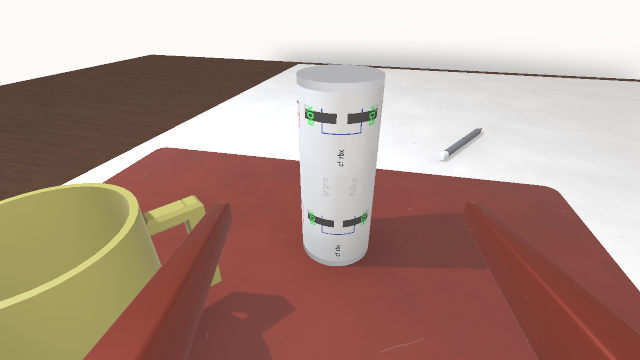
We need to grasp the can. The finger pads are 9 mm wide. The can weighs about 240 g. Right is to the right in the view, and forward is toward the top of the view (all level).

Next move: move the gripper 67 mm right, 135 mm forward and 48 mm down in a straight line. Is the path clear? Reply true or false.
false
